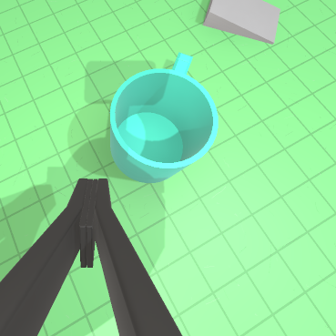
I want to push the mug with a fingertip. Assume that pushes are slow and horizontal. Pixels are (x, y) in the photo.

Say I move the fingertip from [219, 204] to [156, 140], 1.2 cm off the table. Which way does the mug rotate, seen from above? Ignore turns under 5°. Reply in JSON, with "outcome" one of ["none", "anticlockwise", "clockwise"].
{"outcome": "none"}
